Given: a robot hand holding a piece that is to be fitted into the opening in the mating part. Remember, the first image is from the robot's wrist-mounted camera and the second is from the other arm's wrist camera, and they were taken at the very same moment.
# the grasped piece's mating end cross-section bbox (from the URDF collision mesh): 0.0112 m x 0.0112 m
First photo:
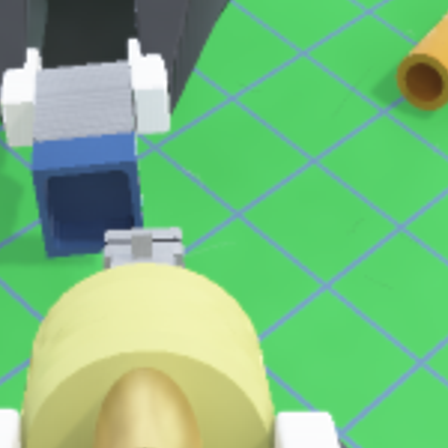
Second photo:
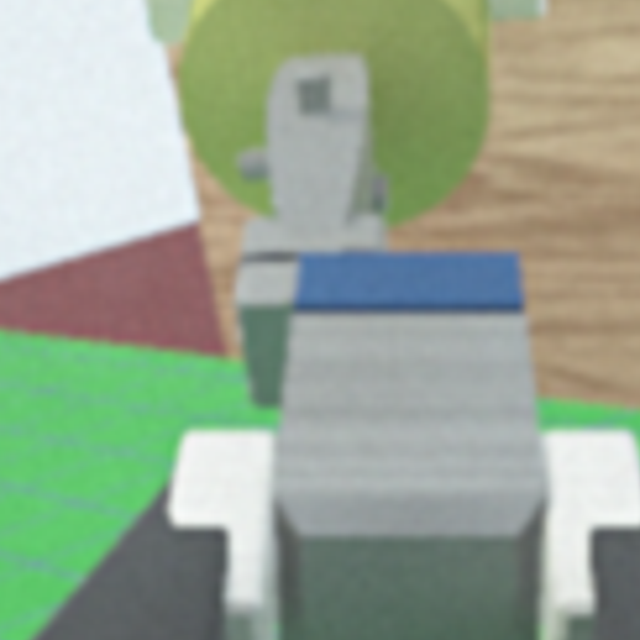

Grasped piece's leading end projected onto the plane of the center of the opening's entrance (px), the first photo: [142, 233]
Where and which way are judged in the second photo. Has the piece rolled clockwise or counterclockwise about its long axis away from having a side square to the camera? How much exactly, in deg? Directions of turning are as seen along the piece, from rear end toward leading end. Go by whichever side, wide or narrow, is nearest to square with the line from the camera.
Clockwise, 9°
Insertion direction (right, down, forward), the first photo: [-0.05, -0.71, 0.71]
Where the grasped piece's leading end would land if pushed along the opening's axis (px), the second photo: [308, 406]
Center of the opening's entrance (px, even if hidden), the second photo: [409, 348]
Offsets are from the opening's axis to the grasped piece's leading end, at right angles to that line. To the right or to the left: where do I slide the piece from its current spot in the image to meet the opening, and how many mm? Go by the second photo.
To the right, 7.1 mm
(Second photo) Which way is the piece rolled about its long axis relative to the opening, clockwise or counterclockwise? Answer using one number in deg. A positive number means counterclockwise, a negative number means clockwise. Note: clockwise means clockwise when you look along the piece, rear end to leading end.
-3
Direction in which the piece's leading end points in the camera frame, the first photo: [-0.01, -0.54, 0.84]
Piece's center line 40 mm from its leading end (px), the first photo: [146, 399]
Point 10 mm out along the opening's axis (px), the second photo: [409, 286]
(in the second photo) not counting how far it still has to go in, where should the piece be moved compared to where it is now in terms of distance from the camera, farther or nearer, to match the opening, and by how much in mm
nearer, 5.2 mm
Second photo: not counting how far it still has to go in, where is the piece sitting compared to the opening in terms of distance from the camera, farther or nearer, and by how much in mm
farther, 5.2 mm
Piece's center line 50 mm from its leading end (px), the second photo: [342, 12]
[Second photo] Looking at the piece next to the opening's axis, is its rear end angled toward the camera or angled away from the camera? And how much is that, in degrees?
Toward, 13°
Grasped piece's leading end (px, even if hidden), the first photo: [144, 263]
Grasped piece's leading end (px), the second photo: [313, 356]
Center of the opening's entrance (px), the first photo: [90, 211]
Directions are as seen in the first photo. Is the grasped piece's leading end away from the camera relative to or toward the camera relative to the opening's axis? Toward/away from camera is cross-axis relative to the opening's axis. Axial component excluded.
Away
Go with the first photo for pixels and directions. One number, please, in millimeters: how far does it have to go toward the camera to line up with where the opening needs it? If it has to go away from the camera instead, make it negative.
+4.4 mm
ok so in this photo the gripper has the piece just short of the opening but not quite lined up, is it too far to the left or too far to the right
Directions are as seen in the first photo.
too far to the right
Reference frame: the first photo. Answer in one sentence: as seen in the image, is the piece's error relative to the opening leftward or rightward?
Its error is rightward.
